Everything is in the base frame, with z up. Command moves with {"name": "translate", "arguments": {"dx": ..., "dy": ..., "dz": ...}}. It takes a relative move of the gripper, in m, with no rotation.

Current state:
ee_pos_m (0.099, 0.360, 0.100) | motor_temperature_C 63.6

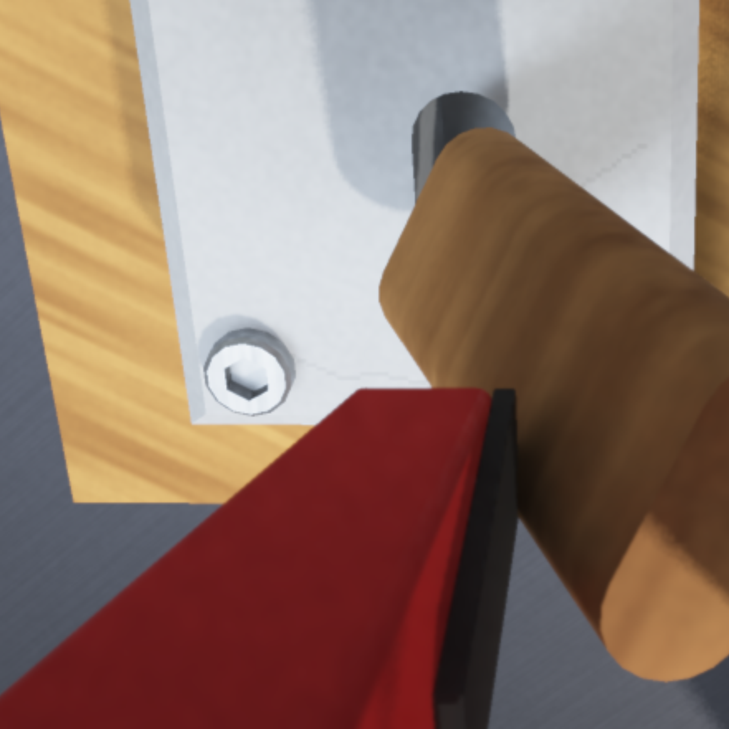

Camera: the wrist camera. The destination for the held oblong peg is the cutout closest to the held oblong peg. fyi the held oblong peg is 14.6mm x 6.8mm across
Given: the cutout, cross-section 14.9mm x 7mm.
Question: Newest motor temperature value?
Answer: 63.6 C

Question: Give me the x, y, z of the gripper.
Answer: (0.099, 0.360, 0.100)

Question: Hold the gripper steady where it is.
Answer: {"name": "translate", "arguments": {"dx": 0.000, "dy": 0.000, "dz": 0.000}}
